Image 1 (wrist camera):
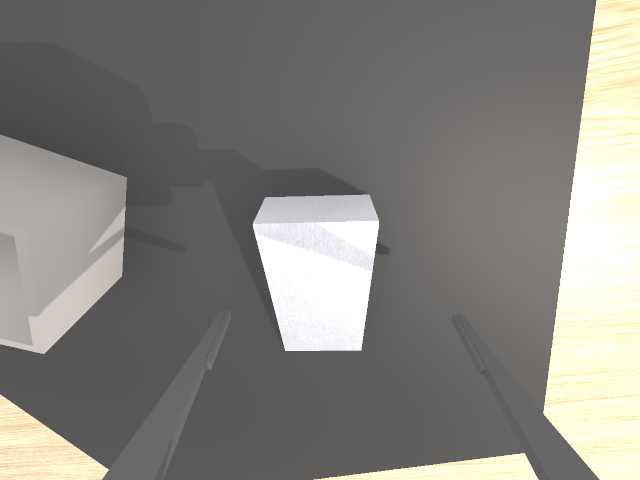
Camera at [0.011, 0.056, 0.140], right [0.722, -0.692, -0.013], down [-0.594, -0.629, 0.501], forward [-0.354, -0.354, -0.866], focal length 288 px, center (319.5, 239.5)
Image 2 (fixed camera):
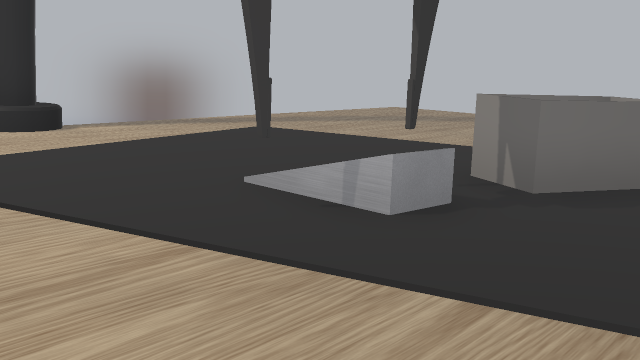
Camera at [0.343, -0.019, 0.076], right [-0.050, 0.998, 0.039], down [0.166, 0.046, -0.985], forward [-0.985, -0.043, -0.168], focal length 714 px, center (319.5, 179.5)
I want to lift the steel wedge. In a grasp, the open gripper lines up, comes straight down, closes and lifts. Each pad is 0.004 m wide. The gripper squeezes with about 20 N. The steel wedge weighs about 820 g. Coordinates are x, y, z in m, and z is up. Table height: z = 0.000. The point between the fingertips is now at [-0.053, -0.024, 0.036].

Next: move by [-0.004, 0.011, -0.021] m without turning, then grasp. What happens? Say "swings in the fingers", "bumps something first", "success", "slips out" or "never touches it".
success

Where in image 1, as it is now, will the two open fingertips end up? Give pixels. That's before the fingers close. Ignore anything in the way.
[220, 278] and [418, 281]
